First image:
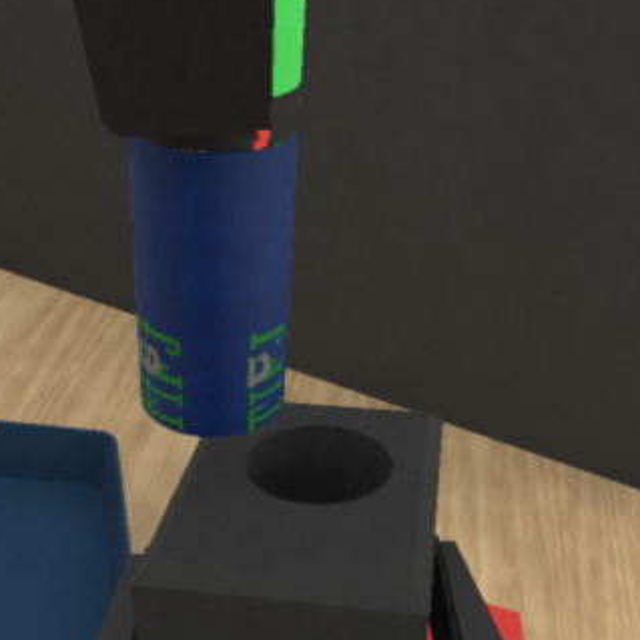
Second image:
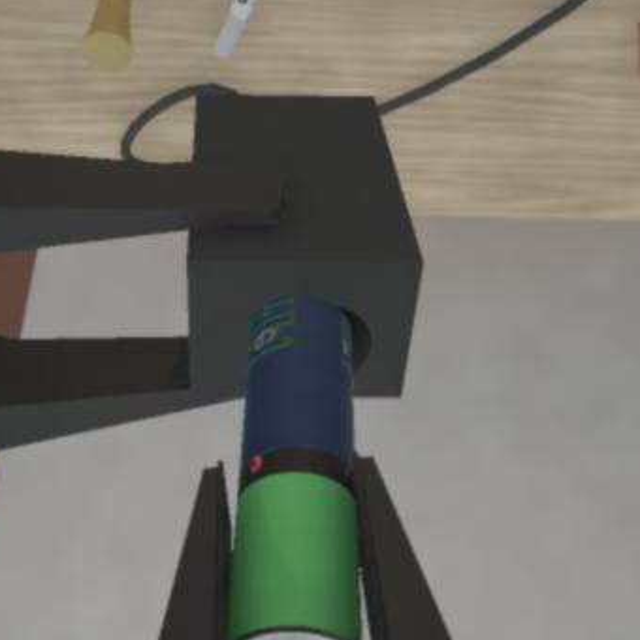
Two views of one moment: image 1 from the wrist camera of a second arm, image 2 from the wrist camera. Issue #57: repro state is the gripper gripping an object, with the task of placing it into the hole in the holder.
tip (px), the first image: (212, 398)
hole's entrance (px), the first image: (318, 462)
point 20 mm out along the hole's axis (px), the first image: (319, 329)
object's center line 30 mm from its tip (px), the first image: (213, 171)
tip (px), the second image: (300, 332)
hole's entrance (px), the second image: (321, 345)
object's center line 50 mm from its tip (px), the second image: (295, 566)
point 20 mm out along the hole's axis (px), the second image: (329, 413)
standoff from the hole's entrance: 12 mm
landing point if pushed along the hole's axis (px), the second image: (296, 293)
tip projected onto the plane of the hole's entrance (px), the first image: (217, 476)
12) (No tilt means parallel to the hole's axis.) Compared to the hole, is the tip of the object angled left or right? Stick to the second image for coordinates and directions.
Right.
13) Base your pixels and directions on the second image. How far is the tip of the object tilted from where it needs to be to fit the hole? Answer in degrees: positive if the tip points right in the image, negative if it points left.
+5°
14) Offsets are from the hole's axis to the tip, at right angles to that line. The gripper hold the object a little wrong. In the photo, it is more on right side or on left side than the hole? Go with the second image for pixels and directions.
Left side
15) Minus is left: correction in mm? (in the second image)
4 mm
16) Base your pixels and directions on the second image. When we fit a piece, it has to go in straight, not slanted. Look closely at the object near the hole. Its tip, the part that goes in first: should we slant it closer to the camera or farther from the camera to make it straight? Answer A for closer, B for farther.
B
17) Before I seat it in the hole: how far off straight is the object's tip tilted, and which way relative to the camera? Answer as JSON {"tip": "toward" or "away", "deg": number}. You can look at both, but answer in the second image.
{"tip": "toward", "deg": 3}
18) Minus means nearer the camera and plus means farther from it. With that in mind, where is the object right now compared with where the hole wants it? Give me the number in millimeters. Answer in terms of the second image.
-14 mm
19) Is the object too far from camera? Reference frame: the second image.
No
